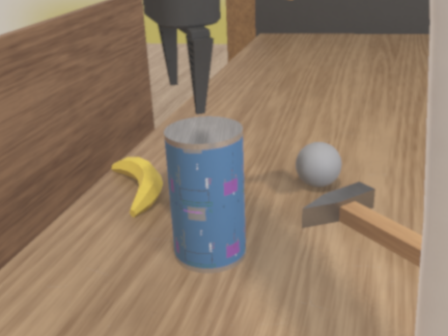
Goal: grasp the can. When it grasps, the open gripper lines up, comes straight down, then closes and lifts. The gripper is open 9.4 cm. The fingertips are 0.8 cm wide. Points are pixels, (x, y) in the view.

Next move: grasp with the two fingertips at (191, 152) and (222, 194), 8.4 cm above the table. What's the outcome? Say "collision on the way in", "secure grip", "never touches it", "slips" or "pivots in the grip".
secure grip
